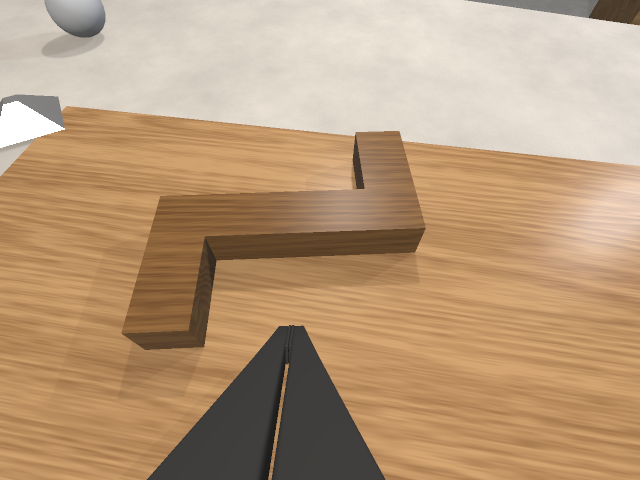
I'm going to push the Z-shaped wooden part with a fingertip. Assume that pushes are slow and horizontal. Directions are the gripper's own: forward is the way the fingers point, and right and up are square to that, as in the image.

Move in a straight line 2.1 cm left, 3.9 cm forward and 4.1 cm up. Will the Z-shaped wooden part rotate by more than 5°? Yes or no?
Yes

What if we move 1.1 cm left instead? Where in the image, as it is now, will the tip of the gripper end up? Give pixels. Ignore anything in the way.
[264, 333]

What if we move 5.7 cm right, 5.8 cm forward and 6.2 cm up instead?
[404, 172]

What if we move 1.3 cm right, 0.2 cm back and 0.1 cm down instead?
[324, 337]
